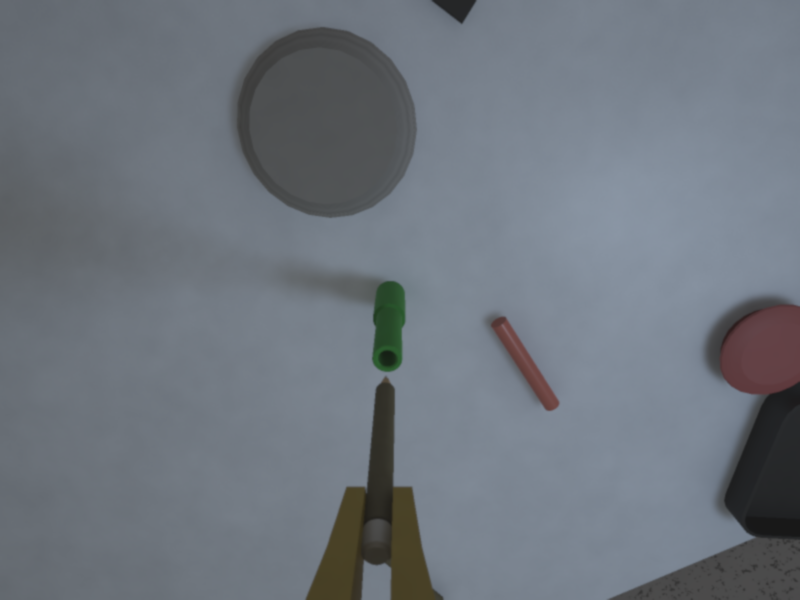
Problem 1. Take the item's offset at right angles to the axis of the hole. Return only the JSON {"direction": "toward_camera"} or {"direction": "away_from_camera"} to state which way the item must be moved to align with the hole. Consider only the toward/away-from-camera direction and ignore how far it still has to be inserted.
{"direction": "toward_camera"}
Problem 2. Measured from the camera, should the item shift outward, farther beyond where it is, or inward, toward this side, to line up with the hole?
Inward
